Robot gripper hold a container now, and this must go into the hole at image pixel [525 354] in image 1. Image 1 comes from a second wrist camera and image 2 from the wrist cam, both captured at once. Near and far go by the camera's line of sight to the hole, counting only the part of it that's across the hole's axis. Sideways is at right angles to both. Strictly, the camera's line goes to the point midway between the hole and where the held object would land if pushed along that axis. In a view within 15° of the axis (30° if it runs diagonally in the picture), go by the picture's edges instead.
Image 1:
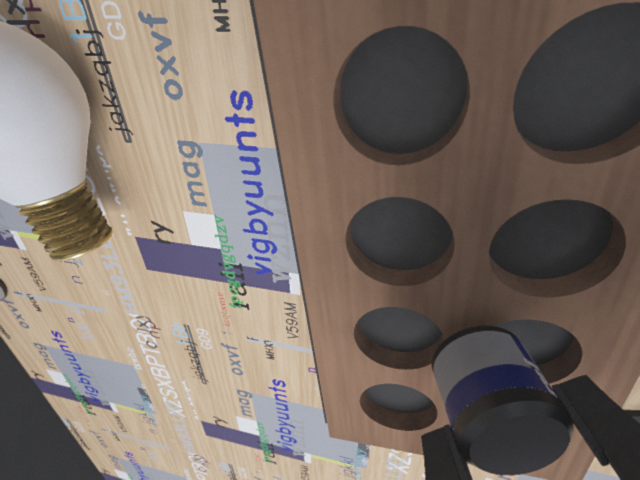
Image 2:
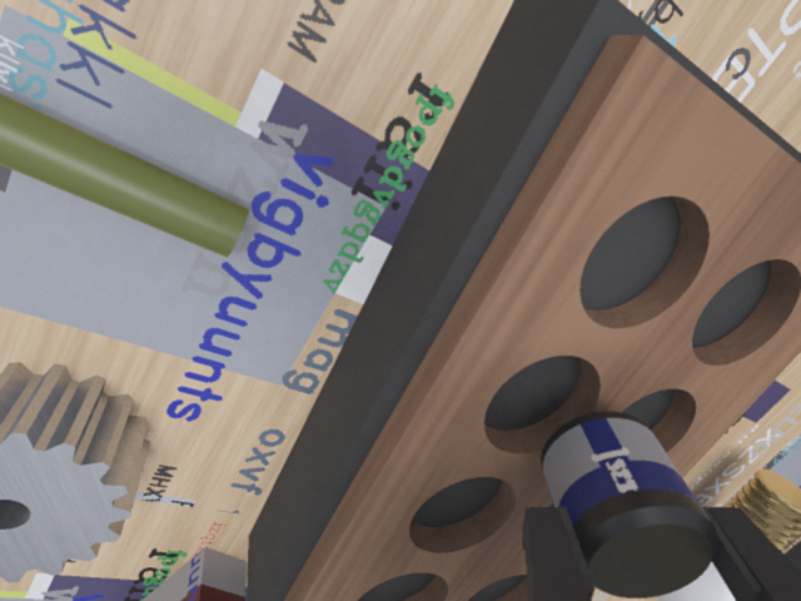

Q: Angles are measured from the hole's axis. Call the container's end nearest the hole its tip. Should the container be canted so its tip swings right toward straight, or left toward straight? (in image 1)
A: Right
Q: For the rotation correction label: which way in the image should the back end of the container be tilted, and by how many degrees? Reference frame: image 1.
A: Left, 15°
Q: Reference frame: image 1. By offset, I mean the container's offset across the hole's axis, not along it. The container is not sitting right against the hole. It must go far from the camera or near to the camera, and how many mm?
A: Far from the camera, by 7.7 mm.
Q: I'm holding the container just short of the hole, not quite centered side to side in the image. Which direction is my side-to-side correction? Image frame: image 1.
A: Rightward.
